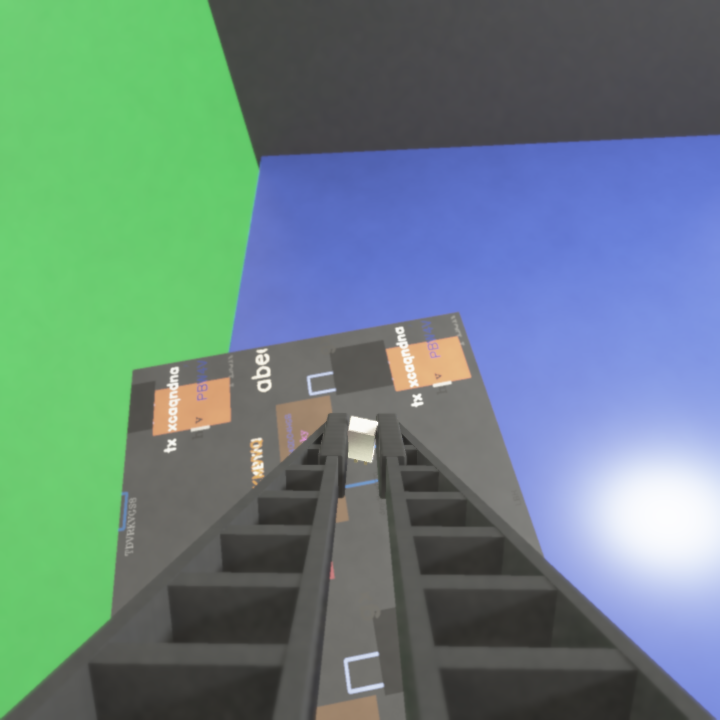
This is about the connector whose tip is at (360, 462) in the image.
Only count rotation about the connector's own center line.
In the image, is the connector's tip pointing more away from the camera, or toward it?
Away
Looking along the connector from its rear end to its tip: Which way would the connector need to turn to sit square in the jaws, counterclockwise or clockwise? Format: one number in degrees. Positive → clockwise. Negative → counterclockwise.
-12
